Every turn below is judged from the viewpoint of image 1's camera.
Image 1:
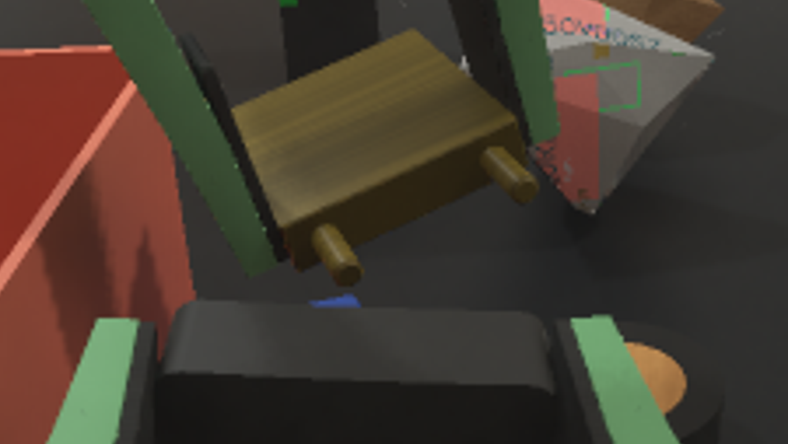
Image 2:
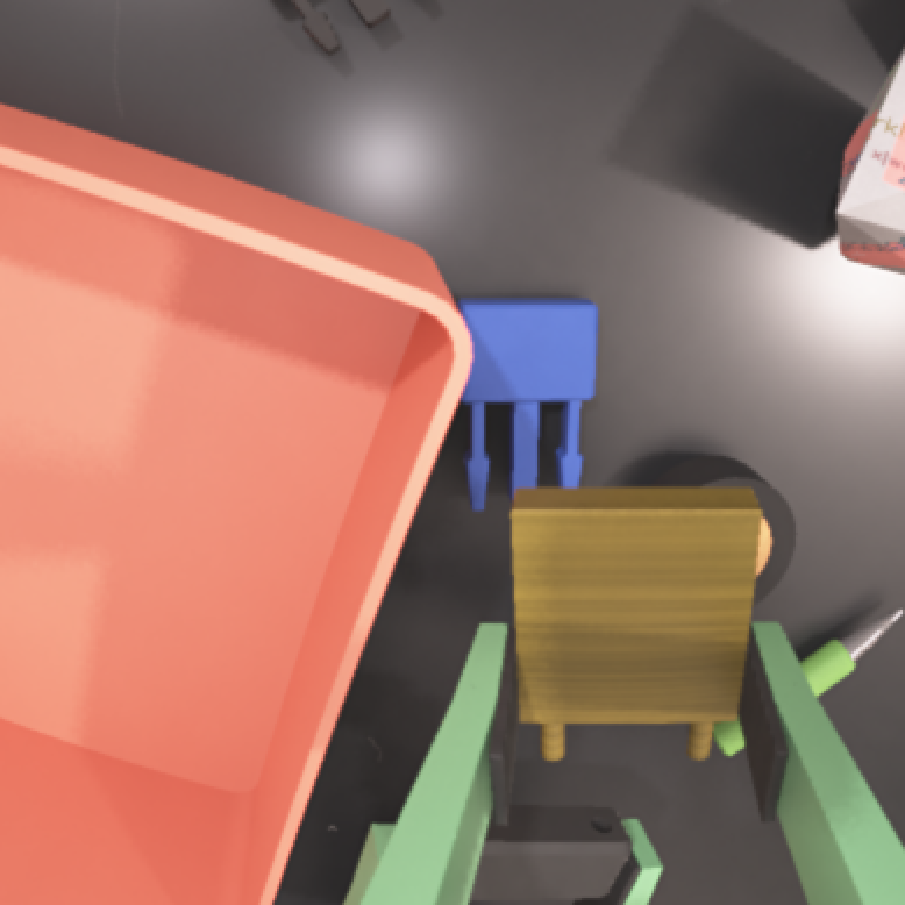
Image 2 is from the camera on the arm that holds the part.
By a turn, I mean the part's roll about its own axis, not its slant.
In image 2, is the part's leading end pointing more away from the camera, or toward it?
Away
